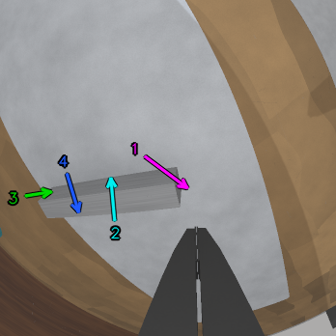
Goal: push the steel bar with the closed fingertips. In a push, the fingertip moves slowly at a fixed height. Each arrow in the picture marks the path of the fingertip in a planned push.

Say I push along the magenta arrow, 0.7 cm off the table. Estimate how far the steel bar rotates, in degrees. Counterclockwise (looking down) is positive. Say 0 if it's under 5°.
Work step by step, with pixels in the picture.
The push goes from [145, 156] to [186, 187].
In the picture, it goes mostly right.
The center of mass is at [100, 196]. Projected to the push's height, it's at [103, 192].
The push's line passes above the center of mass.
Pushing right, above the center of mass, turns it clockwise.
Answer: -15
